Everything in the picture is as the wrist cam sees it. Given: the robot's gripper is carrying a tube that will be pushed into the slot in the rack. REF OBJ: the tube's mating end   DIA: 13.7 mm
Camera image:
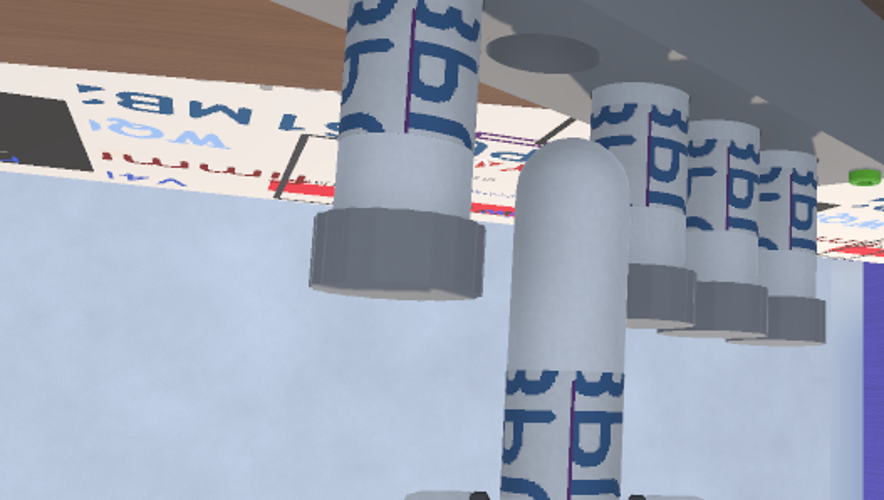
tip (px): (575, 140)
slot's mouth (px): (544, 54)
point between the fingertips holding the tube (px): (560, 498)
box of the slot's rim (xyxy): [485, 33, 602, 73]
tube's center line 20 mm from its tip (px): (568, 304)
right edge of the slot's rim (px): (602, 59)
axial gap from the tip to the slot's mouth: 11.2 mm

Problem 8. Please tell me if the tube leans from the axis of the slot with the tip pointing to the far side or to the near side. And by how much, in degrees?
0 degrees

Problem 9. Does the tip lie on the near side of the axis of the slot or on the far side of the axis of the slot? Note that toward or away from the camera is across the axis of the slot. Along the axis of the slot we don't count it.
near side
